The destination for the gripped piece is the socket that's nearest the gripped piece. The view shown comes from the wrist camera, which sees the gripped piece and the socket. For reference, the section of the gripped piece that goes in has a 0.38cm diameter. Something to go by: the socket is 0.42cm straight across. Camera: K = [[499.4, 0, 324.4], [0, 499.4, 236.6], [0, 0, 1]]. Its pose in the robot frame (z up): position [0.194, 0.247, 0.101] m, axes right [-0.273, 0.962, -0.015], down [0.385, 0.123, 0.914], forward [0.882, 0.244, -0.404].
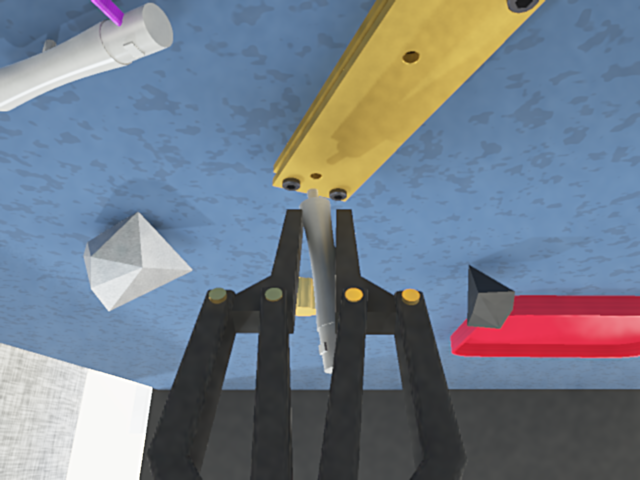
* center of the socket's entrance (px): (316, 176)
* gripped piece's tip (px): (312, 191)
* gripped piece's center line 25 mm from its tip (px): (322, 255)
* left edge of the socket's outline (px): (310, 176)
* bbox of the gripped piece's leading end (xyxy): [306, 188, 317, 194]
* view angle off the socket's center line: 59°
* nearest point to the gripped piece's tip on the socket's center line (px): (315, 192)
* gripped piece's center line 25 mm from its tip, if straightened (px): (310, 258)
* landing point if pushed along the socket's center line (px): (312, 174)
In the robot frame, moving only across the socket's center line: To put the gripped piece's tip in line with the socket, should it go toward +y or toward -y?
+y
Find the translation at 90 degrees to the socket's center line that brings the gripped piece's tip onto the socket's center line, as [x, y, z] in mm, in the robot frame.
[0.7, 1.4, 0.0]
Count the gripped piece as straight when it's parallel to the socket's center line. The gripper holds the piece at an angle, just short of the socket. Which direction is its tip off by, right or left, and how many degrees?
Left, 9 degrees
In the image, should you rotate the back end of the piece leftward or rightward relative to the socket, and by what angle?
Leftward, 9°
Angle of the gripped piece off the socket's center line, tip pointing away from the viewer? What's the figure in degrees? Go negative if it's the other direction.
4
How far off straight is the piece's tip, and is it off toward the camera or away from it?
4°, away from the camera
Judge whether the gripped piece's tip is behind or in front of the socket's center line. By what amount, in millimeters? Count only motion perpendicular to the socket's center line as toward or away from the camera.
1.0 mm in front
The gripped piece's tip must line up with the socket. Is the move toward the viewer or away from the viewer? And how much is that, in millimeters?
1.0 mm away
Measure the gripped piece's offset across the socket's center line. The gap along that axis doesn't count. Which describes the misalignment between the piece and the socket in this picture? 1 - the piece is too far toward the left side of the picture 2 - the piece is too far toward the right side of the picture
1
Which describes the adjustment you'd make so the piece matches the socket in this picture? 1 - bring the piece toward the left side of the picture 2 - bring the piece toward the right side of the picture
2
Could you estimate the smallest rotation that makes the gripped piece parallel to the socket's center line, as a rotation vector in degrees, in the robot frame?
[8, 6, 0]
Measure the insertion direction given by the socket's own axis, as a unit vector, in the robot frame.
[0.00, 0.00, -1.00]
